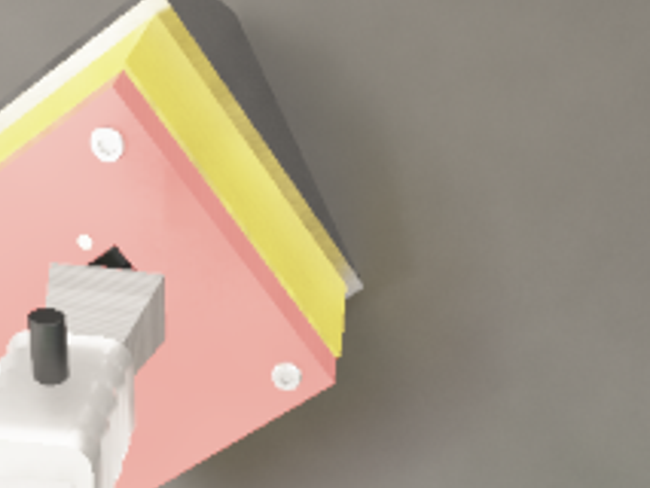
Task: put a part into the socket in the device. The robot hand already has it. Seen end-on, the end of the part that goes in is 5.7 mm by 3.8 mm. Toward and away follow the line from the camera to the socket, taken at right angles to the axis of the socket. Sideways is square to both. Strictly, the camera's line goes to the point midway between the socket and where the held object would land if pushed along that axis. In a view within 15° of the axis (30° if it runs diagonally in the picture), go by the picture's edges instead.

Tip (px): [119, 279]
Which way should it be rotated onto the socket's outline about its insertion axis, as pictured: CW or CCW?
CCW
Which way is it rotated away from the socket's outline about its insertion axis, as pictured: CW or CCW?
CW
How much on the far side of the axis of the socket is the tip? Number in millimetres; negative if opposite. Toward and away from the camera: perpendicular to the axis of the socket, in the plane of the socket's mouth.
-10.1
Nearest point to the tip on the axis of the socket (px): [80, 333]
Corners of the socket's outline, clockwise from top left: [83, 268], [115, 246], [135, 270], [103, 292]
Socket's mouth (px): [109, 269]
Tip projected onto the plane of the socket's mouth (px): [144, 218]
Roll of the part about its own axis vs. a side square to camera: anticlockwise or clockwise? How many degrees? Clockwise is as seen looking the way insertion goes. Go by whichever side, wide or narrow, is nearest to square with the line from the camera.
23 deg anticlockwise
